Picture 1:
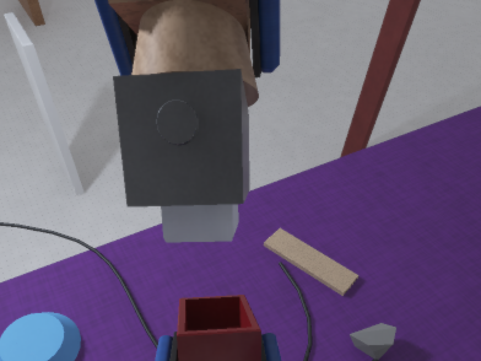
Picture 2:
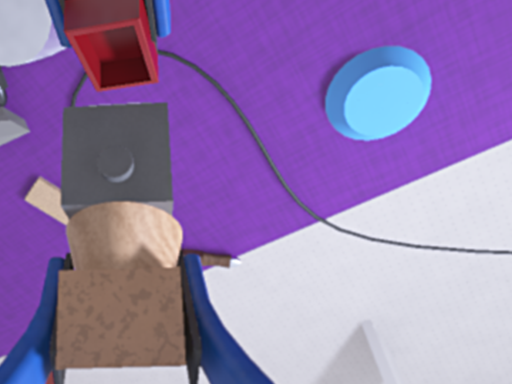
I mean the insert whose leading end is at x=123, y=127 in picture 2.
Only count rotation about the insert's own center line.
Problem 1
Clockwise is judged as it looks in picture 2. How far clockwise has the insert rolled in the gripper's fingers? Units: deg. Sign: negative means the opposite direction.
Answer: -4
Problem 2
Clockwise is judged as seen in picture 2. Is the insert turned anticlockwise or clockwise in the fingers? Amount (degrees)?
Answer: anticlockwise, 4 degrees
